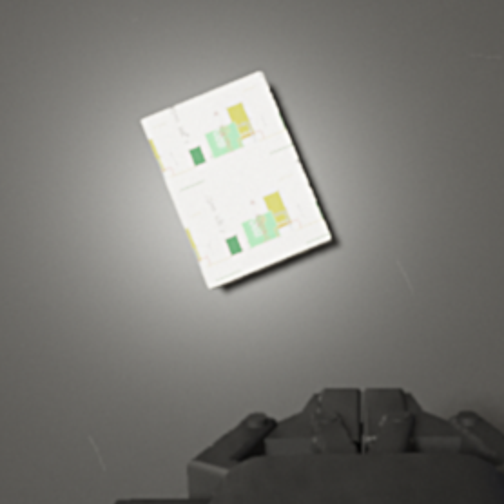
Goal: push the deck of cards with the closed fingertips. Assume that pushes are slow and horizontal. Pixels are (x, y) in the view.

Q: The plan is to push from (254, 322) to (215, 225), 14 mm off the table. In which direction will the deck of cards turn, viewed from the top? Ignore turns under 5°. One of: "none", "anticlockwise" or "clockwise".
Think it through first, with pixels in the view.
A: In the view, it goes mostly up.
The center of mass is at (239, 182).
The push's line passes left of the center of mass.
Pushing up, left of the center of mass, turns it clockwise.
Answer: clockwise
